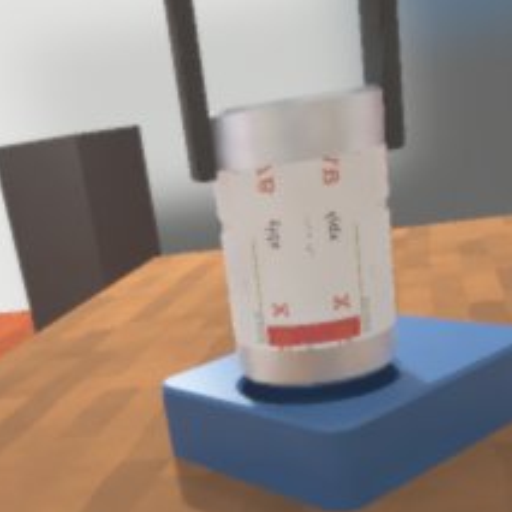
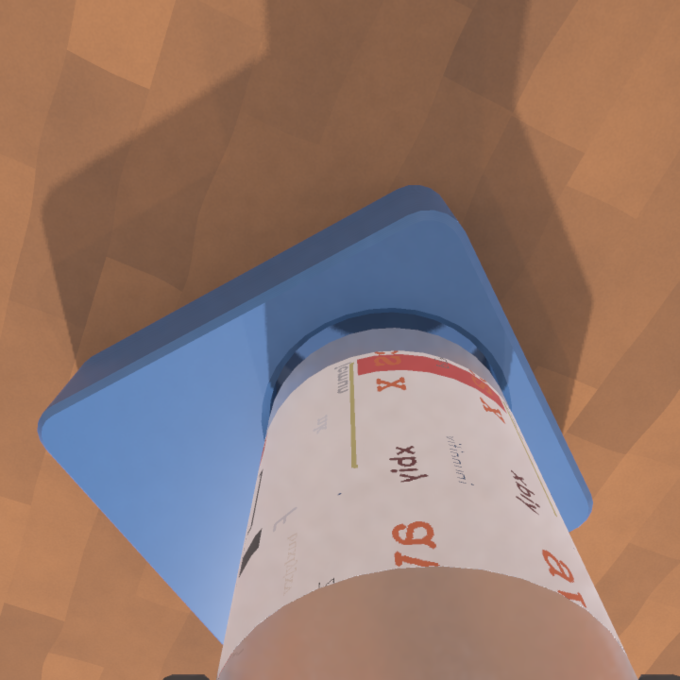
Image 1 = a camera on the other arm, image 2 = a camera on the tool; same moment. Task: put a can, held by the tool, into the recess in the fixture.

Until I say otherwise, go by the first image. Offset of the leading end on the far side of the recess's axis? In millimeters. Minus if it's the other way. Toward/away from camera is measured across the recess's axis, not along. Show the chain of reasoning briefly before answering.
The first image: leading end at (317, 362), recess at (318, 375)
The second image: leading end at (387, 433), recess at (386, 423)
Let g be the gap along the axis, d the offset away from the first image's camera, and s the offset to the right in the first image
s ≈ 0.1 mm
In the first image it looks 5.2 mm out along the axis: 0.95 g + 0.31 d = 5.2
In the second image it looks 2.6 mm out along the axis: 0.54 g + 0.77 d - 0.33 s = 2.6
Solving: g = 5.7 mm, d = -0.5 mm
Answer: -0.5
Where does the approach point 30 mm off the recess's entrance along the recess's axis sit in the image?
(311, 302)
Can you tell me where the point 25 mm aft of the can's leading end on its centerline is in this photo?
(311, 301)
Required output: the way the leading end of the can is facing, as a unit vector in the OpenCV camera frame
[0.15, 0.91, 0.39]
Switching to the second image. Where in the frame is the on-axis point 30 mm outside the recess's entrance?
(394, 494)
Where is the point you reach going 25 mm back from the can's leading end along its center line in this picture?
(394, 494)
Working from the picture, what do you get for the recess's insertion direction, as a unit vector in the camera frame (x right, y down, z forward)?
[0.00, -0.42, 0.91]
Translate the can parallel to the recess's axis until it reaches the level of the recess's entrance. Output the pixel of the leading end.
(386, 422)
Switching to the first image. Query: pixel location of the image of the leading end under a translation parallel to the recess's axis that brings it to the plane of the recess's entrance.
(318, 375)
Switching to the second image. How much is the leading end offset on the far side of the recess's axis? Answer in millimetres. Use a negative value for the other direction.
-0.5
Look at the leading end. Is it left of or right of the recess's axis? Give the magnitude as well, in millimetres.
0.1 mm right
